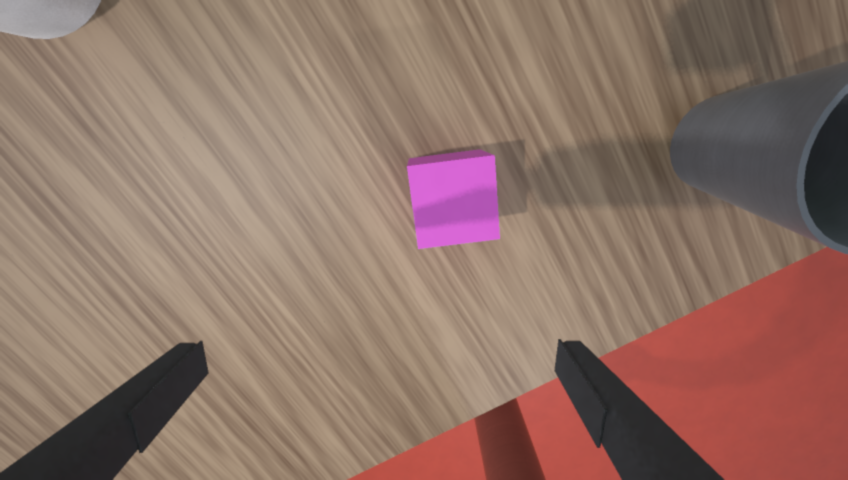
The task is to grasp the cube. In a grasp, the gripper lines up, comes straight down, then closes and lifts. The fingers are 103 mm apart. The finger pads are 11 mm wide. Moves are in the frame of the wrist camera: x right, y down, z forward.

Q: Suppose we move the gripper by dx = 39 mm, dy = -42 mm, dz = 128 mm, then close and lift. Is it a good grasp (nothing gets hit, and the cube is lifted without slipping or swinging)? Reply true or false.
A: true
